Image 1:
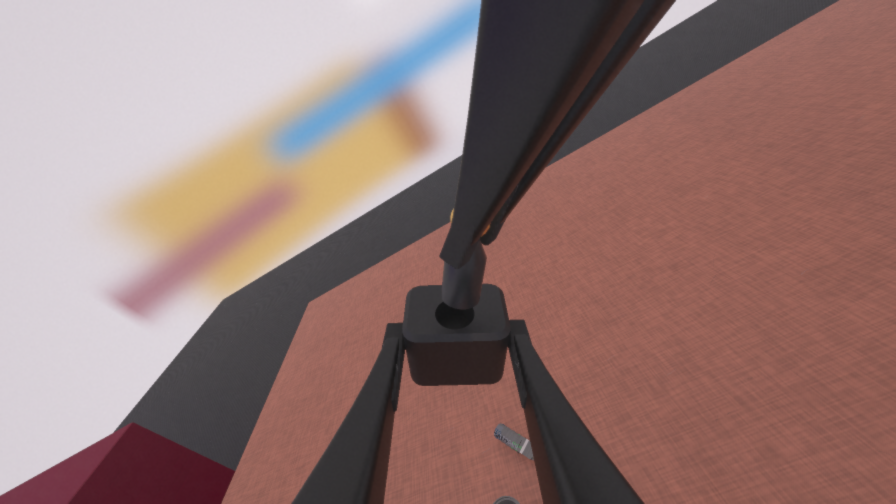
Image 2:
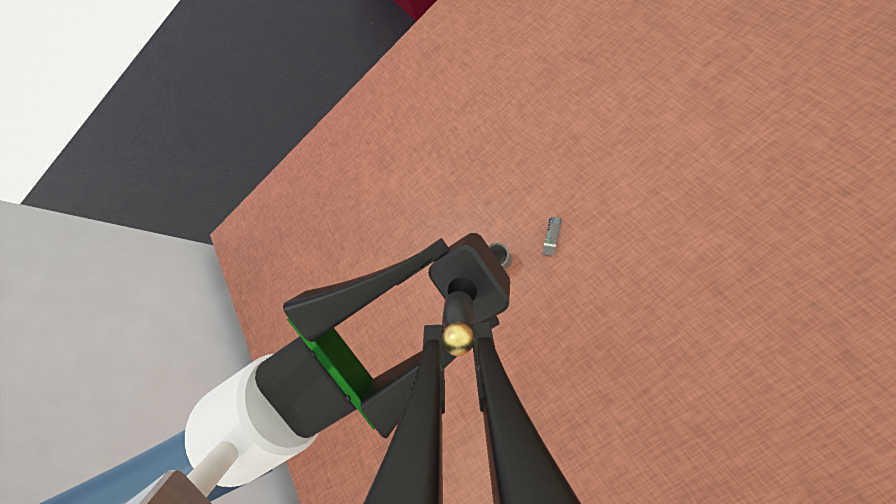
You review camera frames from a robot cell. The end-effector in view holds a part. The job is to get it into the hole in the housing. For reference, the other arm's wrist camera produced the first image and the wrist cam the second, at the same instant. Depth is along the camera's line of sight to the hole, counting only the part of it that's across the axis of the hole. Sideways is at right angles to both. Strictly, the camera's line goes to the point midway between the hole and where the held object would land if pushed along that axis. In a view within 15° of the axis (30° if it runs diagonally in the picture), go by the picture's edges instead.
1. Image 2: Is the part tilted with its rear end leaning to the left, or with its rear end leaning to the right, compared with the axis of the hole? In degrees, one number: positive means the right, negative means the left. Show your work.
Leading end at (458, 304)
30 mm back along its center line: (458, 335)
If it were straight, that would be at (446, 333)
The difference has a component of 11.7 px to the right
At about 2.39 px/mm, that's 11.7 / 2.39 = 4.9 mm
Its rear end leans asin(4.9 / 30) = 9° that way, so its leading end points to the left
Answer: 9
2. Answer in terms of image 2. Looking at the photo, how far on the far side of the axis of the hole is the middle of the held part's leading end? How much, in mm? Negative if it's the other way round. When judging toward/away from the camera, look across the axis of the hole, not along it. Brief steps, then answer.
Image 2: leading end at (458, 304), hole at (462, 291)
Image 1: leading end at (460, 297), hole at (454, 313)
Let g be the gap along the axis, d the offset away from image 2's camera, and s the offset to the right in image 2
s ≈ 1.0 mm
In image 2 it looks 6.9 mm out along the axis: 0.41 g + 0.91 d - 0.01 s = 6.9
In image 1 it looks 6.0 mm out along the axis: 0.64 g - 0.63 d + 0.44 s = 6.0
Solving: g = 11.2 mm, d = 2.5 mm
Answer: 2.5
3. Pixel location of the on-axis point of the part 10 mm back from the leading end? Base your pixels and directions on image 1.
(463, 276)
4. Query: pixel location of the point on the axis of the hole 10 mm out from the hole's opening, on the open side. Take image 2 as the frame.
(459, 298)
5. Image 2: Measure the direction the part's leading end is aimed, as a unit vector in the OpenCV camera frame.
[0.04, -0.28, 0.96]
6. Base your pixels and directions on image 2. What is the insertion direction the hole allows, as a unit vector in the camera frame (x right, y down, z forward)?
[0.21, -0.26, 0.94]
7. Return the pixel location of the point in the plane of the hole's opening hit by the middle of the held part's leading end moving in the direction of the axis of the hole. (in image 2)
(462, 295)
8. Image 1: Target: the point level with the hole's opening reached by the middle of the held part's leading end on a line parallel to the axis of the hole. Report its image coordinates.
(460, 316)
